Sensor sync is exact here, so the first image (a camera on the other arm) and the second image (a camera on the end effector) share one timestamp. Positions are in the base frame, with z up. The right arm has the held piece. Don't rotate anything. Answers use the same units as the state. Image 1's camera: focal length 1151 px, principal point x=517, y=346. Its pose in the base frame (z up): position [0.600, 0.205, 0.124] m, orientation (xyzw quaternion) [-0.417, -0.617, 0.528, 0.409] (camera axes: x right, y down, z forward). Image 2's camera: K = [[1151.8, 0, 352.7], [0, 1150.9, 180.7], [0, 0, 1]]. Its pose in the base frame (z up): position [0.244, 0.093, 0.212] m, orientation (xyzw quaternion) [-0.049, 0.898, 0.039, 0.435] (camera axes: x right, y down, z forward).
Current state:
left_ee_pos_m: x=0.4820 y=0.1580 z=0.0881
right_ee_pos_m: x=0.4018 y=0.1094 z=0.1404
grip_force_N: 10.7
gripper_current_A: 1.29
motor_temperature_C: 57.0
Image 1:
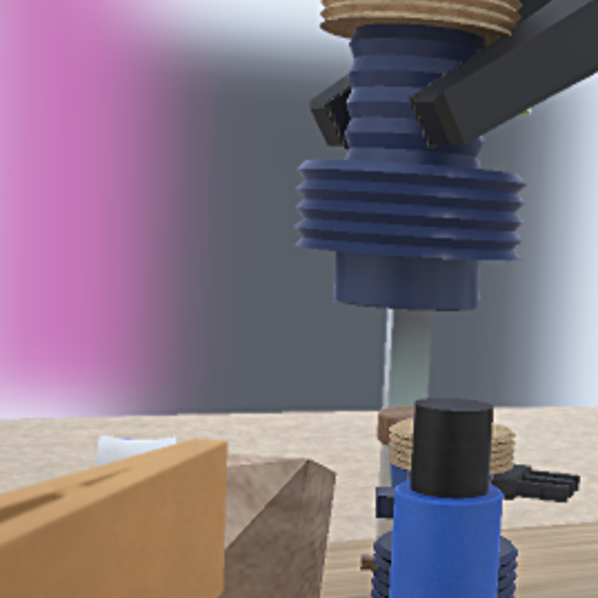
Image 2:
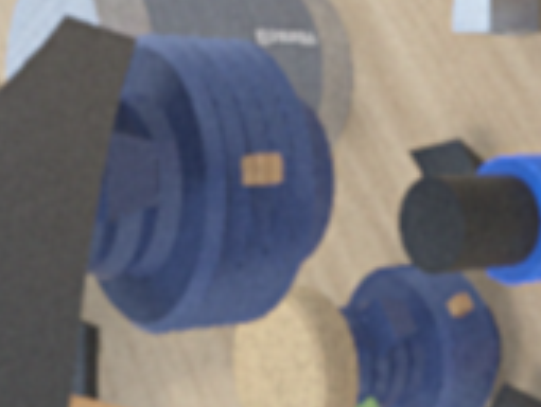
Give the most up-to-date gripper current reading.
1.29 A

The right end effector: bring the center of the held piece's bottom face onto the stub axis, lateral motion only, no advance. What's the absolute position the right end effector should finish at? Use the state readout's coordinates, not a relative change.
x=0.3892 y=0.1159 z=0.1404

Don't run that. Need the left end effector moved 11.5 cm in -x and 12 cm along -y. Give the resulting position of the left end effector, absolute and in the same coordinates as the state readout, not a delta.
x=0.3670 y=0.0380 z=0.0881
